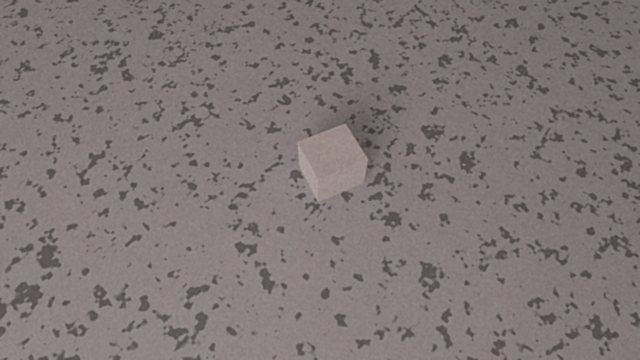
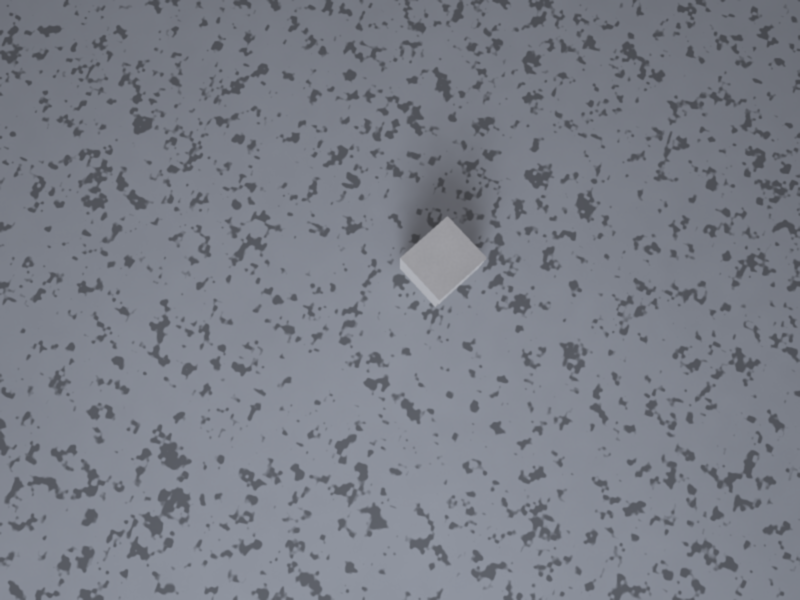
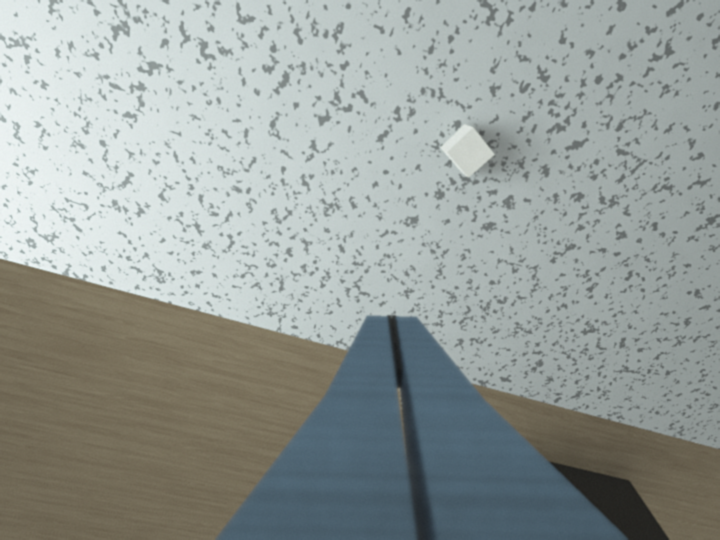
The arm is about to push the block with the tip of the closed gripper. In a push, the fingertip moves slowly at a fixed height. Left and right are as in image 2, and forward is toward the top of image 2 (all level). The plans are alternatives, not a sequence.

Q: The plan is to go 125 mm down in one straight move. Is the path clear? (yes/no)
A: yes

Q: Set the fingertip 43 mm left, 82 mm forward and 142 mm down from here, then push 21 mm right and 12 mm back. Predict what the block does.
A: It slides, and turns clockwise by about 35° (seen from above).

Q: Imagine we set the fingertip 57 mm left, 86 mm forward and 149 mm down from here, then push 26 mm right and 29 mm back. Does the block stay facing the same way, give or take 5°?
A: No.

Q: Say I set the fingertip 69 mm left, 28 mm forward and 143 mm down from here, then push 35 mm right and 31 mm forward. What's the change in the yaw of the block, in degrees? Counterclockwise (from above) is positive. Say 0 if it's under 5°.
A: -34

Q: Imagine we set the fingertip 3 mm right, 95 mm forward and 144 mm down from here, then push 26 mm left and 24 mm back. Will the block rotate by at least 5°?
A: Yes

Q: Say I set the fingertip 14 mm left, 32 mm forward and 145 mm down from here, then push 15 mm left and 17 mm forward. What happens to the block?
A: It slides, and turns clockwise by about 40° (seen from above).
